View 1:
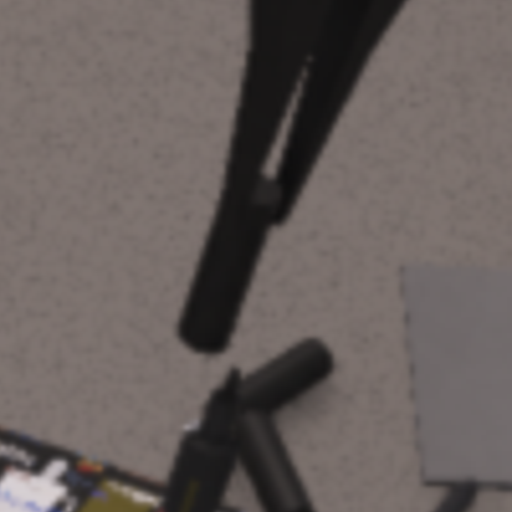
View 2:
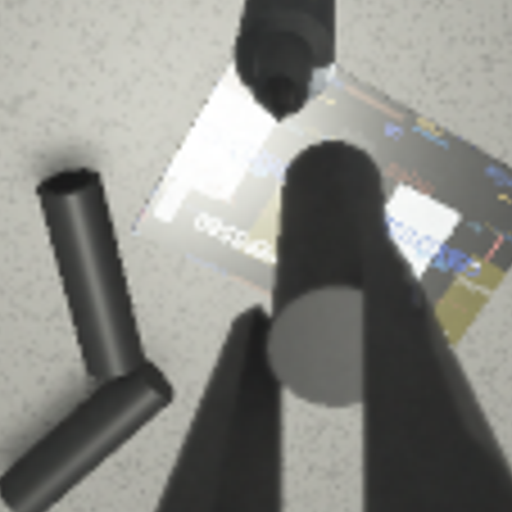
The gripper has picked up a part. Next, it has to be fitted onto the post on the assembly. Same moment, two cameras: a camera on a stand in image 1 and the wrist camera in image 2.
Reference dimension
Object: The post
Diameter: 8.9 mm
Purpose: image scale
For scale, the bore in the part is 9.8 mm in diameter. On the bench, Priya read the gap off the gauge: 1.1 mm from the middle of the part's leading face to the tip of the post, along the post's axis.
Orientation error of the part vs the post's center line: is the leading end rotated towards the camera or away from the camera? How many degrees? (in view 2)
Away, 5°
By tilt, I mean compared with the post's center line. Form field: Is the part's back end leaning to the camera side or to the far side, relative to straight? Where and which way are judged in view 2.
The back end leans 5° to the camera side.
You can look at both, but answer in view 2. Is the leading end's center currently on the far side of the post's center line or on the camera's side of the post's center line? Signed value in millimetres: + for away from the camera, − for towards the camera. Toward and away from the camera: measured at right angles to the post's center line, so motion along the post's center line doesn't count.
10.0
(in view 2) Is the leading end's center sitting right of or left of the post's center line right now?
Right
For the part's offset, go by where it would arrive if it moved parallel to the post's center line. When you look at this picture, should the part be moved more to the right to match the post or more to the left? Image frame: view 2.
left
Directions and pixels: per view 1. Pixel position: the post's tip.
[235, 369]
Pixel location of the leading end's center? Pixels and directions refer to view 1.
[202, 338]
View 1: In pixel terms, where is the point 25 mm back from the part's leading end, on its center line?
[230, 255]
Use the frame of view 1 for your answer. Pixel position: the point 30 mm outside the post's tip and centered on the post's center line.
[271, 263]
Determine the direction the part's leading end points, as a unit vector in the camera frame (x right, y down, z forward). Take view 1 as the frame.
[-0.28, 0.70, 0.65]
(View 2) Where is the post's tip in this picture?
[278, 112]
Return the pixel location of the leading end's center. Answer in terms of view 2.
[332, 187]
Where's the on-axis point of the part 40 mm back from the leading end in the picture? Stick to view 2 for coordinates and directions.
[335, 326]
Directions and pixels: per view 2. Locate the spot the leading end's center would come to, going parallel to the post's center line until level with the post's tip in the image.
[332, 184]
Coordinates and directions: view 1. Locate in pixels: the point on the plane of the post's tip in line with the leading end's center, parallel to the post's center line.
[201, 342]
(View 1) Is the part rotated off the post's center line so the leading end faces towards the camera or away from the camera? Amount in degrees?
Away, 5°
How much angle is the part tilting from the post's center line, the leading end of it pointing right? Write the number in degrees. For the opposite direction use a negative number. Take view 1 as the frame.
-1
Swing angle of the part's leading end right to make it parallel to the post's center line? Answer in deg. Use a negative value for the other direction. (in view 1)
1
